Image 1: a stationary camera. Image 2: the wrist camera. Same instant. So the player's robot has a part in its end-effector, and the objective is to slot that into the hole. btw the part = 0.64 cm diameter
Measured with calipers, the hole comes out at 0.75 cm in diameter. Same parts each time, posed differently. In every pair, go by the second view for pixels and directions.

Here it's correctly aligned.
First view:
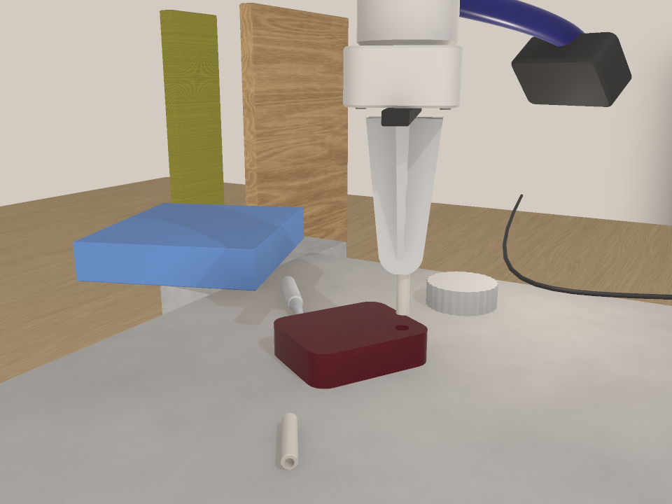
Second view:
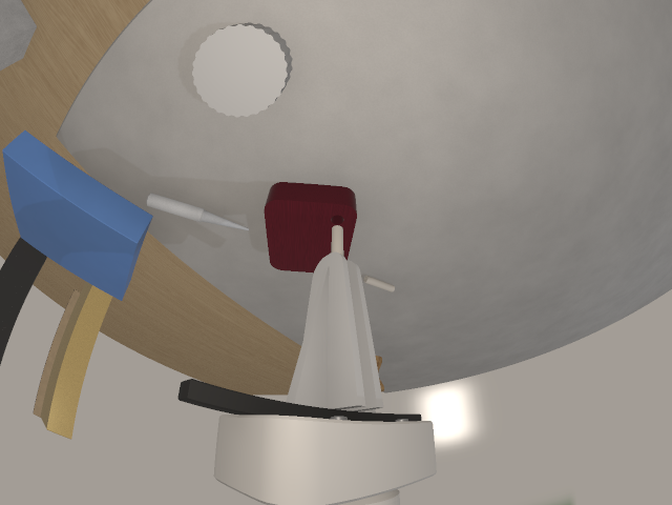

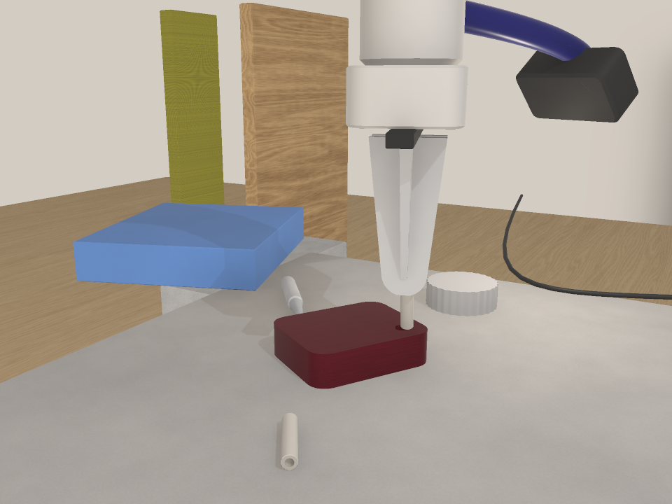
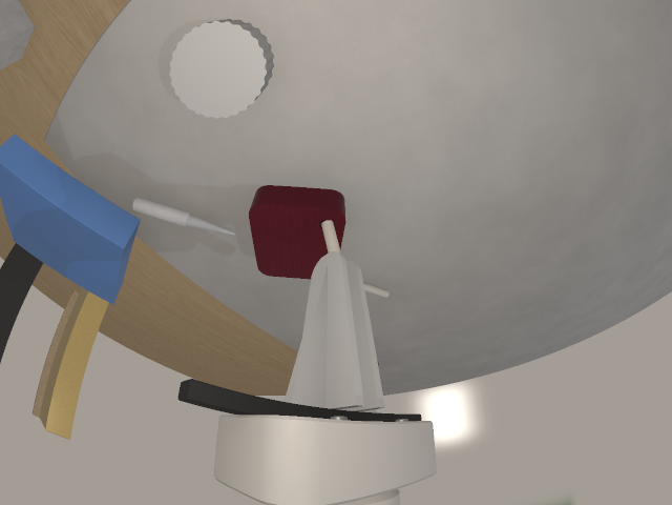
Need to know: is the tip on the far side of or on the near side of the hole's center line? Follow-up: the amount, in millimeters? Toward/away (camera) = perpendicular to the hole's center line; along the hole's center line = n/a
near side, 2 mm
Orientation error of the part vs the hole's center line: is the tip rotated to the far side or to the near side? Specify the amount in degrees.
near side, 13°
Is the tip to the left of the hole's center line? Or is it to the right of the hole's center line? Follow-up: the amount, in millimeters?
right, 1 mm
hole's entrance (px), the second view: (325, 224)

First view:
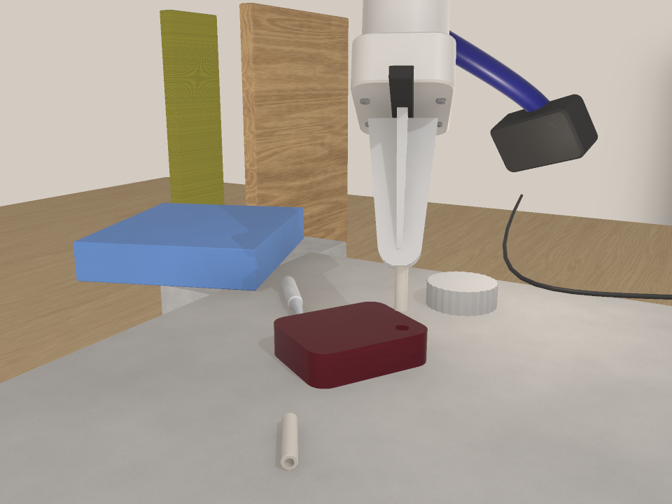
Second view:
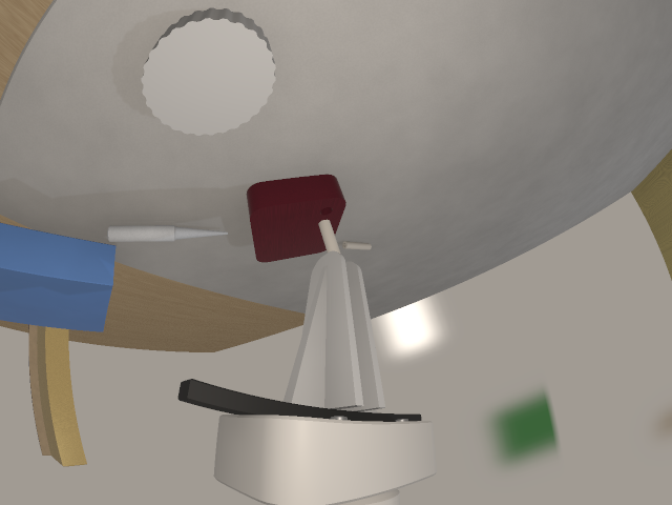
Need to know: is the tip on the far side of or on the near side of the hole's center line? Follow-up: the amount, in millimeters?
near side, 3 mm
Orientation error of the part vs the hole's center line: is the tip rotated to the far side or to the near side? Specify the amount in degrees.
0°
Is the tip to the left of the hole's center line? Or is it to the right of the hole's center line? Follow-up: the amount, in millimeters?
left, 3 mm
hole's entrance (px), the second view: (326, 211)

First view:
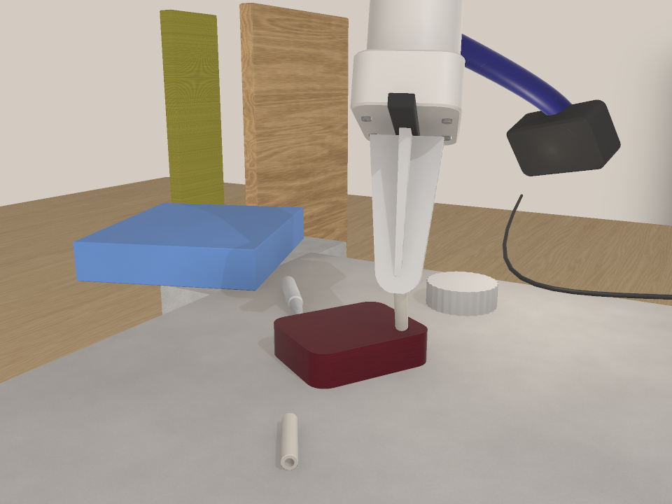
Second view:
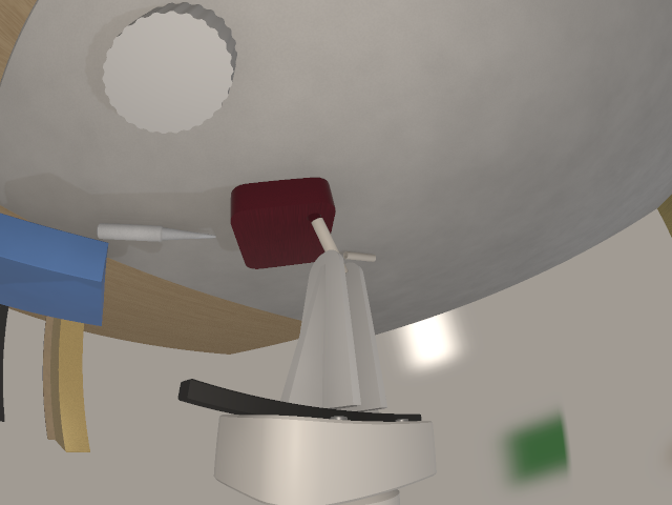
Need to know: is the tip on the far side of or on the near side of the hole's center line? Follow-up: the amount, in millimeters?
far side, 1 mm
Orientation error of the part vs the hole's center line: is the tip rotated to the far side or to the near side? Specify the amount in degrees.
near side, 19°
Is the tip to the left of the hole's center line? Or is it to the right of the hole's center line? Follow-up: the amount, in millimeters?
right, 1 mm
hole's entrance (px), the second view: (314, 217)
